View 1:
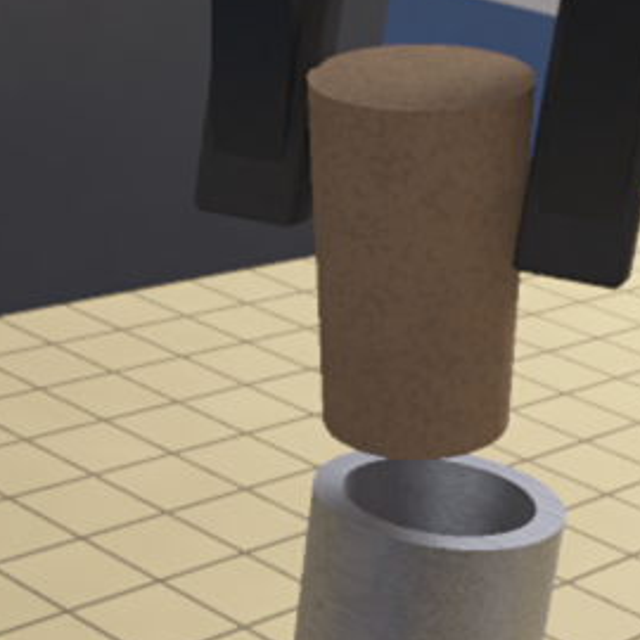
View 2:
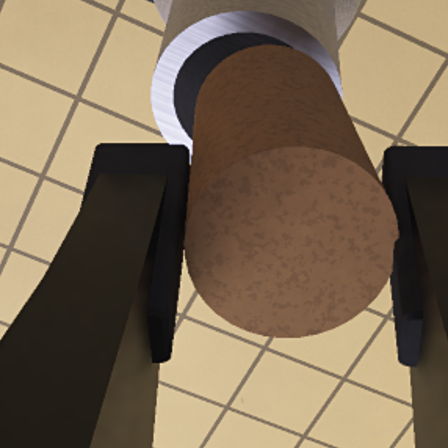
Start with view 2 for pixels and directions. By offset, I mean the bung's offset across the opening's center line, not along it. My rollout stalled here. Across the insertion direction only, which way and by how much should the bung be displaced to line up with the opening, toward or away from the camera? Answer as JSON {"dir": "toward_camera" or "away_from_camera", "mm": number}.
{"dir": "away_from_camera", "mm": 2.6}
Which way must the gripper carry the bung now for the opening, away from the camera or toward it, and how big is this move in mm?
Away from the camera, 2.6 mm.
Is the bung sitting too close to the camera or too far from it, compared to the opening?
Too close
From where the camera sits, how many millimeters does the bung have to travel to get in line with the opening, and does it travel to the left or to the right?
2.8 mm, to the left
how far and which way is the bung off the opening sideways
2.8 mm right
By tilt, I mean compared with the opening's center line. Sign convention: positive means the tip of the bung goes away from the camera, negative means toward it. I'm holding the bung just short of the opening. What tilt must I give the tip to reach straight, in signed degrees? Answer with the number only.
-7.5
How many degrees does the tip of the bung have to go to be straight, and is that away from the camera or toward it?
7.5°, toward the camera
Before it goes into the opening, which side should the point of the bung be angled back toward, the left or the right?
It should be angled back toward the right.
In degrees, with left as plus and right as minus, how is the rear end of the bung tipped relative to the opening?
-4.6°
